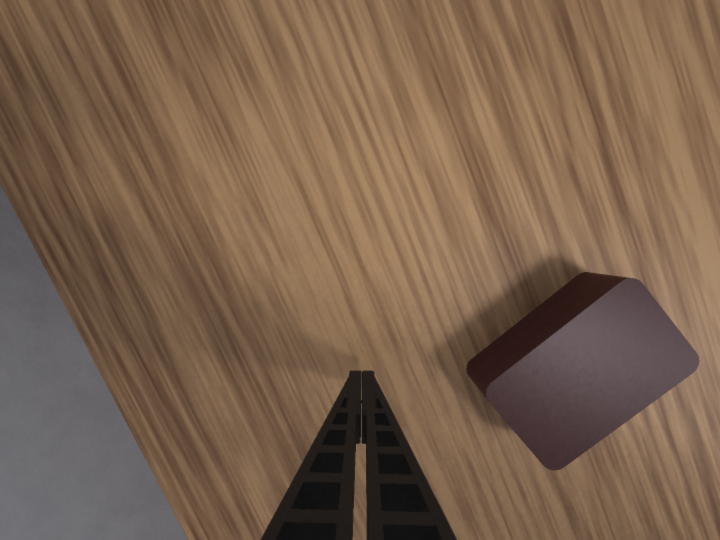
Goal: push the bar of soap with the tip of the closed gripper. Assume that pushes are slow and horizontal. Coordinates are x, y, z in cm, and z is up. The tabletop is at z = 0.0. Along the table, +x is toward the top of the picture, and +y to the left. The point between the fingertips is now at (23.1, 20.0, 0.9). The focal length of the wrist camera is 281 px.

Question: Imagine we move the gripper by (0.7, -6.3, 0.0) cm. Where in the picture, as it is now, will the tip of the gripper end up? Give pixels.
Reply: (498, 369)

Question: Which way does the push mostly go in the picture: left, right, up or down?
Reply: right

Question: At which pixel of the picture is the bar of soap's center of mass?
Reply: (571, 365)

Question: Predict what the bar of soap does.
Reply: It slides along with almost no turn.

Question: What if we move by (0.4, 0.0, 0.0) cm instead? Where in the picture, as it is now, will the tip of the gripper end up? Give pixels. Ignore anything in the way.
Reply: (361, 374)

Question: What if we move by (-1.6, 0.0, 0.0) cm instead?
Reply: (361, 415)

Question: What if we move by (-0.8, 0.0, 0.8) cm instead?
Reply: (361, 409)
